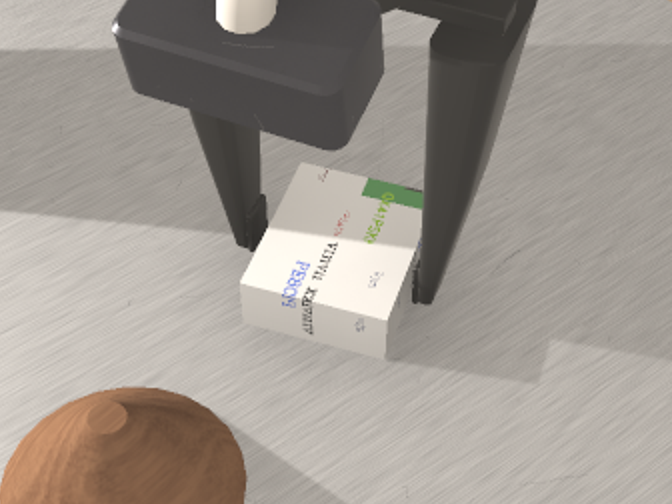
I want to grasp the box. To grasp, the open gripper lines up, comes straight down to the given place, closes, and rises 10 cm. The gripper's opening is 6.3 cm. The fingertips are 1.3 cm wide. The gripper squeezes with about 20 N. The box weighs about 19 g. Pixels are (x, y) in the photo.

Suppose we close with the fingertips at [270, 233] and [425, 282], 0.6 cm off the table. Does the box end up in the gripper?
Yes.
